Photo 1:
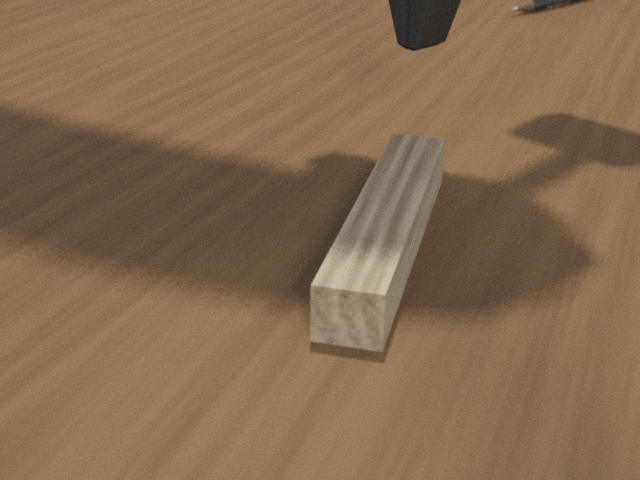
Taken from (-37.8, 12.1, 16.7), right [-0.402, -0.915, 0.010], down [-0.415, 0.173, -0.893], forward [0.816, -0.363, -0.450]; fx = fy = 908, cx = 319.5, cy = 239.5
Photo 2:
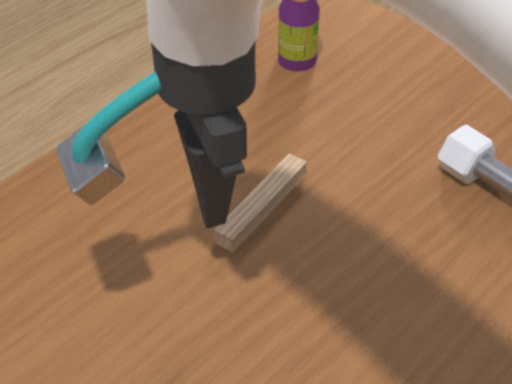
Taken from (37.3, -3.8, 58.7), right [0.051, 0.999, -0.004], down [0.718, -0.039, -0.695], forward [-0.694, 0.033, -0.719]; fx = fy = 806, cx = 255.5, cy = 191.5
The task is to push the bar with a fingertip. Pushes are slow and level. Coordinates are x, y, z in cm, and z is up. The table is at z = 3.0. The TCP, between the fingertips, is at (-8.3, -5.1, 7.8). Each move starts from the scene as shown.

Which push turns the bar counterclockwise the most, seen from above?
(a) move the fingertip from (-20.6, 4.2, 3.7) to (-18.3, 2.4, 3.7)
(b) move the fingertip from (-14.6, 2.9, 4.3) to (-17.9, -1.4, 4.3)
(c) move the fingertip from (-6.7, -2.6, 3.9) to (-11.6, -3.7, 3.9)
(b)

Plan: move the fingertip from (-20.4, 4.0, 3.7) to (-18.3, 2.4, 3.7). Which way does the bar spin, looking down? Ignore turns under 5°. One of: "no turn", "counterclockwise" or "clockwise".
no turn

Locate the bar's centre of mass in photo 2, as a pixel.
(262, 200)

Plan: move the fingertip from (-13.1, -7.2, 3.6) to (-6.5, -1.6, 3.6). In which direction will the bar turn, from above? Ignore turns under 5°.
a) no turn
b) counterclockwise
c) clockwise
b

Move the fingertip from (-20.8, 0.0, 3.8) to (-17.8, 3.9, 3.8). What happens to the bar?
It slides, and turns clockwise by about 25° (seen from above).

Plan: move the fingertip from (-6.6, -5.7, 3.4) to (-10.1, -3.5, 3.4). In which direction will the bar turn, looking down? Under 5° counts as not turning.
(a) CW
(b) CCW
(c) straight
c

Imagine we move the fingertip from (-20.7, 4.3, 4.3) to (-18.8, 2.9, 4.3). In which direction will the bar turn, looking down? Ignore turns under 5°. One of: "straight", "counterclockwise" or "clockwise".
straight

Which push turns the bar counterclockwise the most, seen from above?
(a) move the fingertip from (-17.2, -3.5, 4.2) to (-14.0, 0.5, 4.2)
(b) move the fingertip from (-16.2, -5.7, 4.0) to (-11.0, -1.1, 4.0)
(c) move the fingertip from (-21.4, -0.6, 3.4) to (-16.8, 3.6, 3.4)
(b)
